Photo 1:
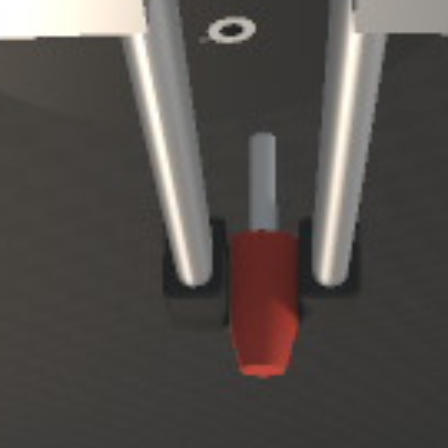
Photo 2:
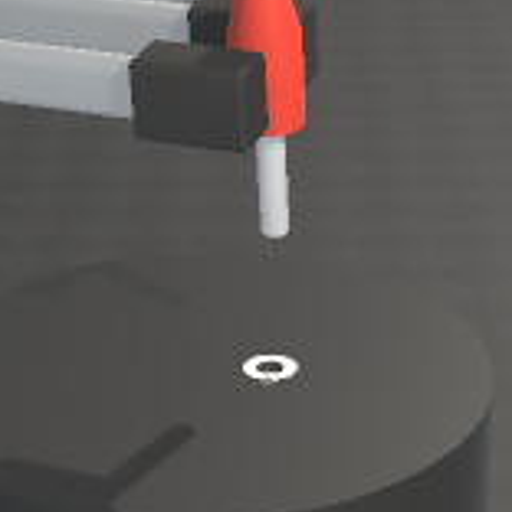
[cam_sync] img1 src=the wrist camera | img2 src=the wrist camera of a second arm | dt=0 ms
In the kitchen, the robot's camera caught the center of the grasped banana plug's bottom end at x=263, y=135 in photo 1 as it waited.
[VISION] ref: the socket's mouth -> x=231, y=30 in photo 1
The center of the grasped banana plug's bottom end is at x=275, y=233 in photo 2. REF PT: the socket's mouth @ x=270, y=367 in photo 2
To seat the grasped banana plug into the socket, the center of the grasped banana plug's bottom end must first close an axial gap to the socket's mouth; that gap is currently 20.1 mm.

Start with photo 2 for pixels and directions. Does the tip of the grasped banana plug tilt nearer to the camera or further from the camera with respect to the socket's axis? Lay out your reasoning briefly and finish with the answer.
Tip at x=275, y=233
30 mm back along its center line: x=264, y=42
If it were straight, that would be at x=274, y=34
The difference has a component of 6.7 px nearer to the camera
At about 2.15 px/mm, that's 6.7 / 2.15 = 3.1 mm
Its rear end leans asin(3.1 / 30) = 6° that way, so its tip points further from the camera
So: Further

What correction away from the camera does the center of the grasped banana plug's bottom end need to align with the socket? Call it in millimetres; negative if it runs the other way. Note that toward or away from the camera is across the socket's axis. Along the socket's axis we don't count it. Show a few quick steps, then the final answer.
Photo 2: tip at x=275, y=233, socket at x=270, y=367
Photo 1: tip at x=263, y=135, socket at x=231, y=30
Let g be the gap along the axis, d the offset away from photo 2's camera, and s the offset to the right in photo 2
s ≈ 0.9 mm
In photo 2 it looks 19.2 mm out along the axis: 0.89 g + 0.46 d = 19.2
In photo 1 it looks 2.9 mm across the axis (right is positive): 0.93 d + 0.36 s = 2.9
Solving: g = 20.1 mm, d = 2.8 mm
So: -2.8

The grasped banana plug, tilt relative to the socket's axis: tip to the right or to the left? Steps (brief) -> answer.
Tip at x=275, y=233
30 mm back along its center line: x=264, y=42
If it were straight, that would be at x=274, y=34
The difference has a component of 9.8 px to the left
At about 7.31 px/mm, that's 9.8 / 7.31 = 1.3 mm
Its rear end leans asin(1.3 / 30) = 2° that way, so its tip points to the right
So: Right
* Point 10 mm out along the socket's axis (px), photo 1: x=238, y=82
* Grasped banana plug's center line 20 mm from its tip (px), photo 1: x=263, y=254
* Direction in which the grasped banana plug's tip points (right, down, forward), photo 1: [0.01, -0.97, 0.25]
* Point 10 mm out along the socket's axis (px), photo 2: x=269, y=305
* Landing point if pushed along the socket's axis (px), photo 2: x=276, y=358
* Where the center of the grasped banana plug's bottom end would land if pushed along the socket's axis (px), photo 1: x=249, y=27
